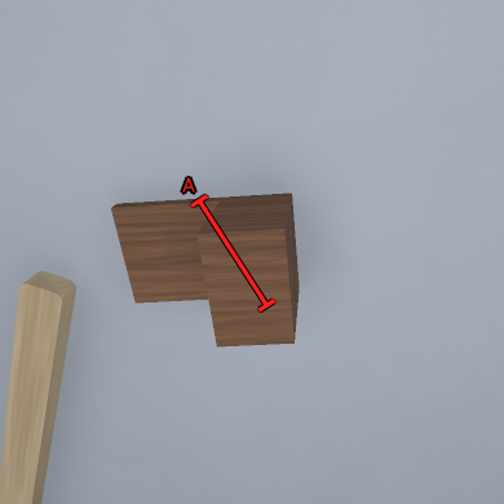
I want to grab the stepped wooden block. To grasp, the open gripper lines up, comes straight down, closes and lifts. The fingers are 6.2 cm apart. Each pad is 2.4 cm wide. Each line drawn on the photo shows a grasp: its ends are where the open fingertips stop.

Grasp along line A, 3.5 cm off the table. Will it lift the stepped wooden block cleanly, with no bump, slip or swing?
No
